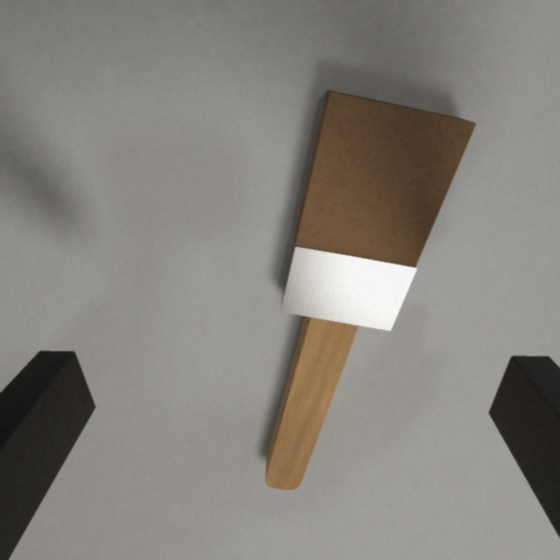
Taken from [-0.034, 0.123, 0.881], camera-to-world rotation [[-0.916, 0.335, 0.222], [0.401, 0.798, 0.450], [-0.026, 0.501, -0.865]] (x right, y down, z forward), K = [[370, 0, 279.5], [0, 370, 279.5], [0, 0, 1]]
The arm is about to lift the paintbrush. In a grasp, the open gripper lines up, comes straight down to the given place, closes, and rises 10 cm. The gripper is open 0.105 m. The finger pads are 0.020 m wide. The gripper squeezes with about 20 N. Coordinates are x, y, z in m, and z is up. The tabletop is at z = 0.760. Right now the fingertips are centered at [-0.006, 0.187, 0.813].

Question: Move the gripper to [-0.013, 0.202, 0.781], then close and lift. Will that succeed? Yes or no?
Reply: No

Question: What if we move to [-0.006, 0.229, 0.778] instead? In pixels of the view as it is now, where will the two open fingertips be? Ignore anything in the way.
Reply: [196, 388] and [469, 392]

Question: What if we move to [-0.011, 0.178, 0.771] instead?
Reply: [138, 269] and [450, 270]

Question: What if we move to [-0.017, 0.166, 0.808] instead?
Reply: [76, 292] and [527, 295]

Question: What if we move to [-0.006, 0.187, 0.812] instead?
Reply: [87, 379] and [497, 384]

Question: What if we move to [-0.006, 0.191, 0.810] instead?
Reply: [100, 383] and [495, 388]
